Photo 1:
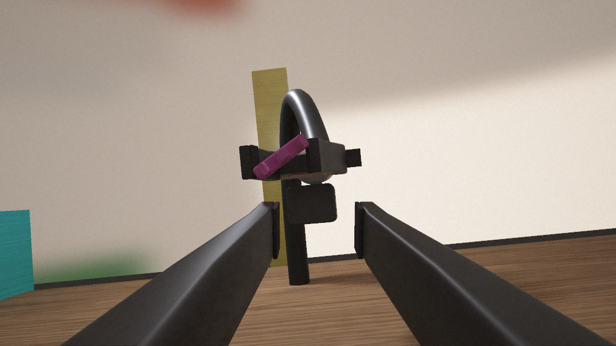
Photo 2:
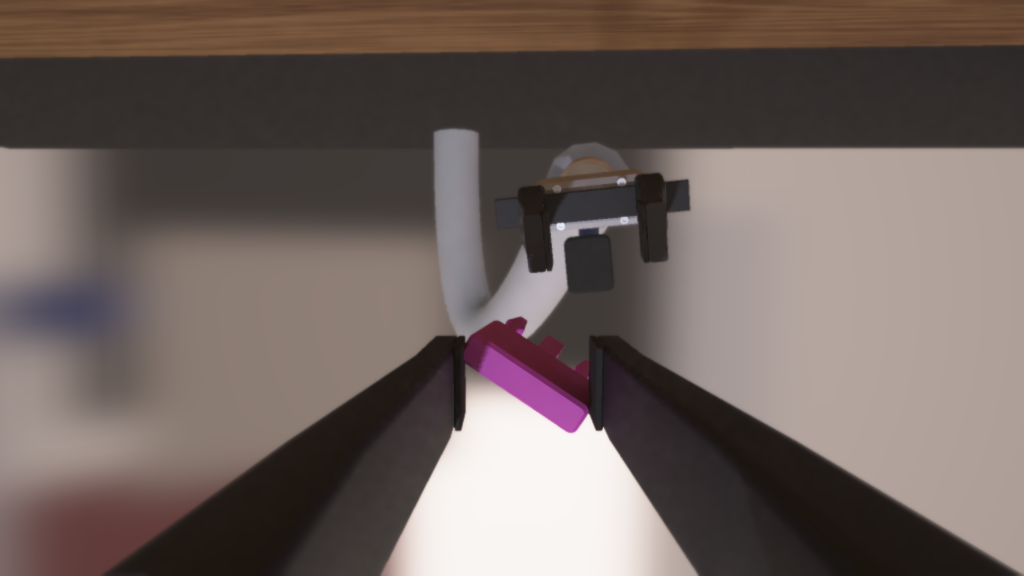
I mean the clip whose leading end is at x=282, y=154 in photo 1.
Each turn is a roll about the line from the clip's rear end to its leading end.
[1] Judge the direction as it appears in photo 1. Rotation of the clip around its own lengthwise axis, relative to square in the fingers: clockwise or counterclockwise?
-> Counterclockwise
